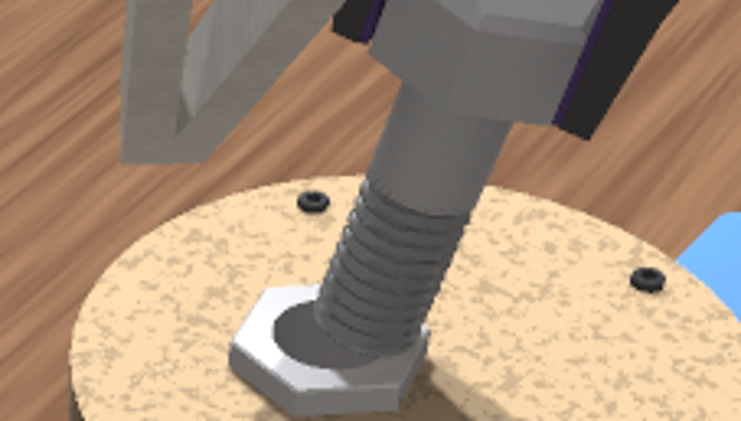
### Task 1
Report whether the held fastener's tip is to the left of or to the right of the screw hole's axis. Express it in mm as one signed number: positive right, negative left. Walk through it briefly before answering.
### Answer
Tip at (363, 325), screw hole at (330, 334)
Gap along the axis ≈ 1.7 mm
Pushed straight in, it lands at (362, 334)
Its miss has a component of 31.2 px right
Scale that way ≈ 7.0 px/mm
Offset = 31.2 / 7.0 = 4.5 mm
Final answer: 4.5

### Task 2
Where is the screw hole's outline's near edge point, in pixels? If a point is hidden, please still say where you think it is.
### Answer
(325, 369)

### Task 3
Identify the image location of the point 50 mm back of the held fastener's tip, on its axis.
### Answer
(493, 17)

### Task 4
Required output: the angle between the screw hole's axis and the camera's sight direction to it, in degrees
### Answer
53 degrees

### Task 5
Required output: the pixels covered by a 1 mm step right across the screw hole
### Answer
7.0

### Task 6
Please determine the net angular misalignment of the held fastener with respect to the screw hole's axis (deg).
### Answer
12 degrees
